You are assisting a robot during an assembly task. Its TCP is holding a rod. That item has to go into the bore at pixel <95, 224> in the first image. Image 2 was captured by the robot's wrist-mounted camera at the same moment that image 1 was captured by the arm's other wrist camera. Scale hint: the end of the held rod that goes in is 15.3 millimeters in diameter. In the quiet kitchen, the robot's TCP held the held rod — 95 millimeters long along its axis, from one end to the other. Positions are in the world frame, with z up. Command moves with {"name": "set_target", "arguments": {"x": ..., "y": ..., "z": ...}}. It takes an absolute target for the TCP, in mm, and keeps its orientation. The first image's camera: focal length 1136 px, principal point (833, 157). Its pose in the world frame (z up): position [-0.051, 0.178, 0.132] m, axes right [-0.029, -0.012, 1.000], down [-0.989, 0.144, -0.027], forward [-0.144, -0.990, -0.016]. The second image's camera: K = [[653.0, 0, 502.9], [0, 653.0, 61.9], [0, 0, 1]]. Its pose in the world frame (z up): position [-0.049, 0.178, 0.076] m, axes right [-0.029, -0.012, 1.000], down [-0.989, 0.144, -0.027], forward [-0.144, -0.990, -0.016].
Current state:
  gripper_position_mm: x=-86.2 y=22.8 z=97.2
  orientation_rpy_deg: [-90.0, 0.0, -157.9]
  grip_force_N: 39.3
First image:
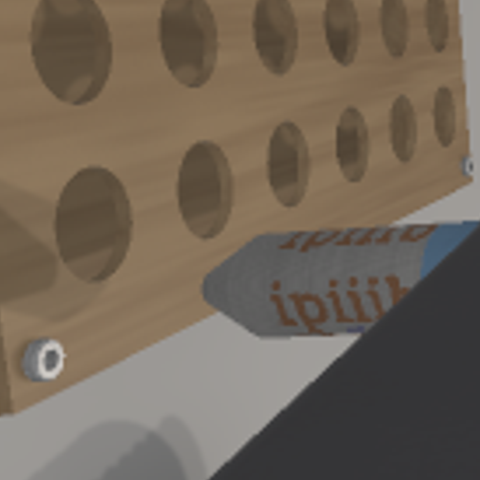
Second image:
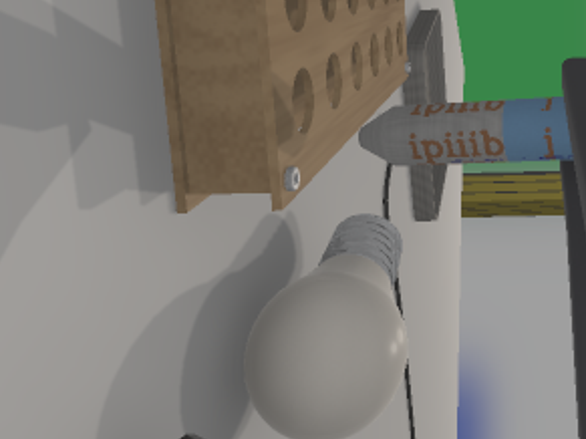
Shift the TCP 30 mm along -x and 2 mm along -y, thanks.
{"name": "set_target", "arguments": {"x": -116.2, "y": 20.8, "z": 97.2}}

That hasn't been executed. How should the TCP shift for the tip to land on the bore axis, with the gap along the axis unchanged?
{"name": "set_target", "arguments": {"x": -74.9, "y": 28.7, "z": 97.2}}

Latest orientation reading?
[-90.0, 0.0, -157.9]
